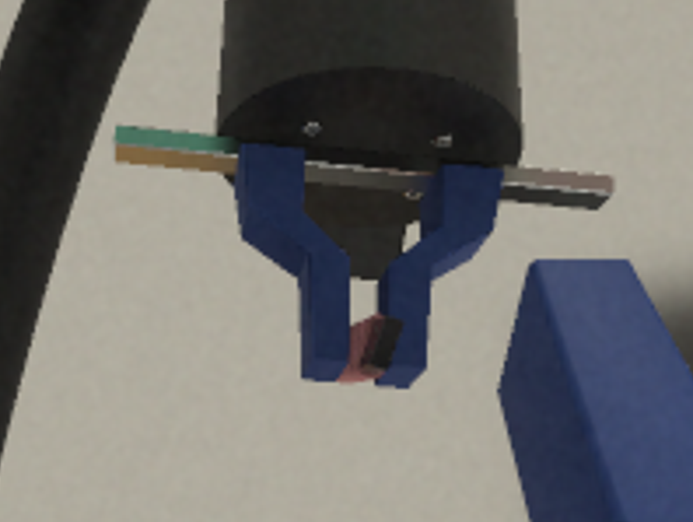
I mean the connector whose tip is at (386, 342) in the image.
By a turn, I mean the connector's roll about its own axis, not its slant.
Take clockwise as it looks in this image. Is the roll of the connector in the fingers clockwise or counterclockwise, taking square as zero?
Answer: Clockwise
